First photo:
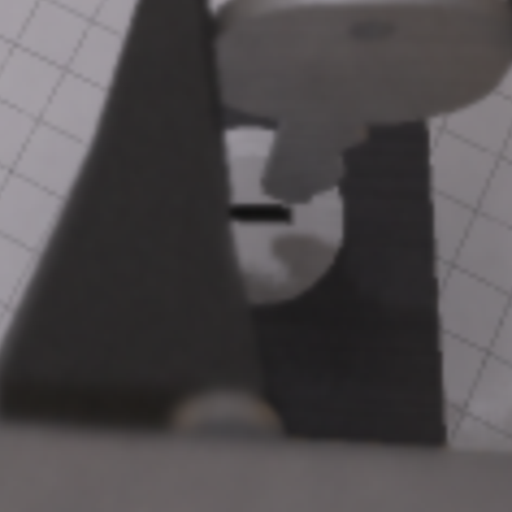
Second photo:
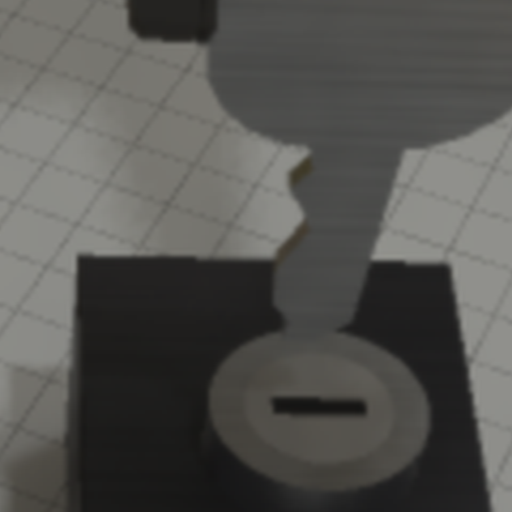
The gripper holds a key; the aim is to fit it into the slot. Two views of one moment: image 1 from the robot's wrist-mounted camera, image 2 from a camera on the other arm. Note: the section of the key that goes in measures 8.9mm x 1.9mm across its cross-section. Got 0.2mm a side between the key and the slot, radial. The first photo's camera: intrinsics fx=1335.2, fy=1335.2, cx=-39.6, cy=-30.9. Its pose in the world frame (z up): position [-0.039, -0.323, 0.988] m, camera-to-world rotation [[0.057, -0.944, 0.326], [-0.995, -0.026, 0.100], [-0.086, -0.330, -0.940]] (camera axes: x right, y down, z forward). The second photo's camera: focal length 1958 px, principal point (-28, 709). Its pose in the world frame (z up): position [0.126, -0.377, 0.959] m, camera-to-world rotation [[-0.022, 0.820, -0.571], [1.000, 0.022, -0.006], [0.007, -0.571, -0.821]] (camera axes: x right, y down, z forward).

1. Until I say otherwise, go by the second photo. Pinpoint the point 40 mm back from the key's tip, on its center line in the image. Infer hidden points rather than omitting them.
(384, 14)

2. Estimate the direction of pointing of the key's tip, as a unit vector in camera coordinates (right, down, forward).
[-0.02, 0.44, 0.90]

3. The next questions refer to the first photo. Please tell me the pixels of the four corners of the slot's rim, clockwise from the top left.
(216, 202), (292, 205), (292, 224), (216, 221)

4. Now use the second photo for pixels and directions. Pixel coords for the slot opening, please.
(319, 407)

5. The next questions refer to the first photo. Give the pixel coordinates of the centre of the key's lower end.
(296, 195)

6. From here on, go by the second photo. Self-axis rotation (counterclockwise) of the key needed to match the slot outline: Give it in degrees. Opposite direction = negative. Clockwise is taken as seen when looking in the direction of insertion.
0

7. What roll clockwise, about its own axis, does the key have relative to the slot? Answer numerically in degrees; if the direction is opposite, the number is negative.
0

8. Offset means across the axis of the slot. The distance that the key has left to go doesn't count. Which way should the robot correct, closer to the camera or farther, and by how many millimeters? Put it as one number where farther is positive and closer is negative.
+1.4 mm

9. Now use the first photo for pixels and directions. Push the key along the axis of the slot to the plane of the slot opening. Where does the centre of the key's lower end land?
(284, 210)

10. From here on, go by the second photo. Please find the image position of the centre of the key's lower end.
(298, 332)

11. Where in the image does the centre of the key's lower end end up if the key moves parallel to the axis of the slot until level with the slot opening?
(282, 410)

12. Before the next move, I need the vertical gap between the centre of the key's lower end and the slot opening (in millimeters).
10.6 mm

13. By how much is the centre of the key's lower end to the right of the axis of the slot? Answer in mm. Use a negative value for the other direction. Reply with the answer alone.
-3.5

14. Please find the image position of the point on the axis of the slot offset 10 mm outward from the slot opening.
(335, 333)

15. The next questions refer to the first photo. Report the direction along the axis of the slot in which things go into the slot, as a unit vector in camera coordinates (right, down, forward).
[0.09, 0.33, 0.94]

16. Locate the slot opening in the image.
(254, 213)

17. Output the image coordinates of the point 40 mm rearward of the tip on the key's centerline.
(354, 53)

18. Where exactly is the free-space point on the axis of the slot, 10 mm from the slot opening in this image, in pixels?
(264, 200)

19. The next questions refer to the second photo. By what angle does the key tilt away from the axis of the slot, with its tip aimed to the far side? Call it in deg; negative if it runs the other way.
9

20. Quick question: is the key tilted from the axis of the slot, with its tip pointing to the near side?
no
